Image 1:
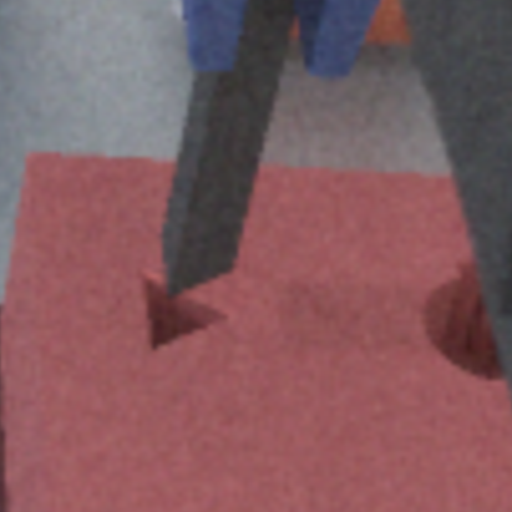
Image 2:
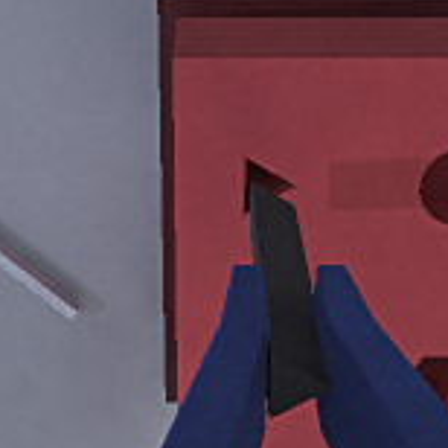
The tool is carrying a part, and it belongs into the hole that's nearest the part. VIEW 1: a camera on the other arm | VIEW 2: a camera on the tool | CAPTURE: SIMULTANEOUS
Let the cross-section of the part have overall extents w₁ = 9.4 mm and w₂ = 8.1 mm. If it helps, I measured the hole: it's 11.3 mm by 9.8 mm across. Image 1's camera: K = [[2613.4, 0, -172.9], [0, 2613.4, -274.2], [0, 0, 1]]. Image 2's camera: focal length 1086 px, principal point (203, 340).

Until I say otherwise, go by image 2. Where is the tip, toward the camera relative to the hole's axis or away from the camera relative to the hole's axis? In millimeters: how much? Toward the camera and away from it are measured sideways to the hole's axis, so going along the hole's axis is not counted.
0.5 mm away
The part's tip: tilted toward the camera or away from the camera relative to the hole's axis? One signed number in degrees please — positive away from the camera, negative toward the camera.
0.0
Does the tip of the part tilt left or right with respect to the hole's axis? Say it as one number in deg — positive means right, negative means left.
0.0
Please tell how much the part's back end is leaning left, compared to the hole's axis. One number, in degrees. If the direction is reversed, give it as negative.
0.0
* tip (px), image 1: (187, 268)
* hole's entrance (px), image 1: (175, 310)
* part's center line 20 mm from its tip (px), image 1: (213, 149)
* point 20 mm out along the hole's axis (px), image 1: (201, 195)
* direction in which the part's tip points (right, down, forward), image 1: [-0.07, 0.79, 0.61]
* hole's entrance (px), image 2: (262, 187)
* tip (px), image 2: (265, 205)
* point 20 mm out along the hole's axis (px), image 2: (268, 227)
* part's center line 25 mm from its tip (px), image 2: (273, 261)
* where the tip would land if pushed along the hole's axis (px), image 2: (263, 189)
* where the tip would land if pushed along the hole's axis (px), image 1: (176, 314)
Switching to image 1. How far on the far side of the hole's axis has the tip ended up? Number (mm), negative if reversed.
-0.5
